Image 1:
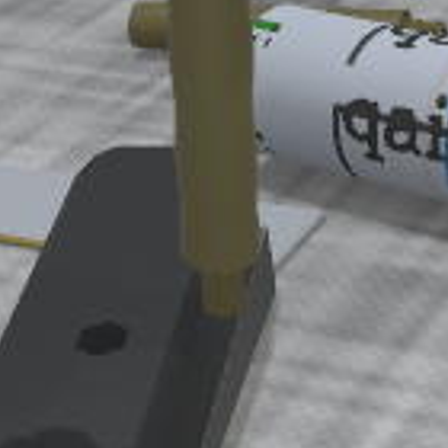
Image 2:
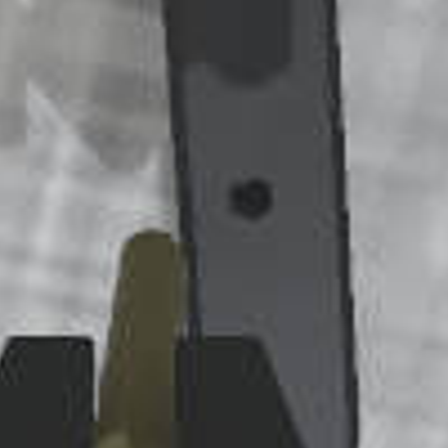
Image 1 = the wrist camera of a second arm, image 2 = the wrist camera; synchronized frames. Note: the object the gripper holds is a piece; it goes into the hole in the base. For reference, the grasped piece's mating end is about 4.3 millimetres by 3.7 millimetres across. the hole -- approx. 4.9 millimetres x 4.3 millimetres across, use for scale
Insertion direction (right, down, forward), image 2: [0.00, -0.21, 0.98]
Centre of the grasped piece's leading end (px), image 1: [224, 305]
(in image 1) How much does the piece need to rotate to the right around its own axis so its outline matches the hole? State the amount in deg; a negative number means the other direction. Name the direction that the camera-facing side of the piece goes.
-12.8
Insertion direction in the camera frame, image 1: [0.08, 0.77, 0.64]
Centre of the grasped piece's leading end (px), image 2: [156, 246]
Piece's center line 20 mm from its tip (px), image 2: [146, 332]
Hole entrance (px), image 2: [251, 198]
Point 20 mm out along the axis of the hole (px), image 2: [265, 251]
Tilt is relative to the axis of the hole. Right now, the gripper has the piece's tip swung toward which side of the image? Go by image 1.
Left
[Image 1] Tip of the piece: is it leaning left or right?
Left.
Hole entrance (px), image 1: [102, 338]
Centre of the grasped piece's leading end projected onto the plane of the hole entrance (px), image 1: [225, 309]
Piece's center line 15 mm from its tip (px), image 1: [216, 147]
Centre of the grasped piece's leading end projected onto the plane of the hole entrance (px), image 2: [156, 245]
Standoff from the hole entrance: 0.4 mm
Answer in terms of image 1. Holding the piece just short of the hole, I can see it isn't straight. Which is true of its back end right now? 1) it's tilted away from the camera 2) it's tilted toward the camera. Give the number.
1
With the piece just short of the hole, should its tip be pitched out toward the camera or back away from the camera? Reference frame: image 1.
Back away from the camera
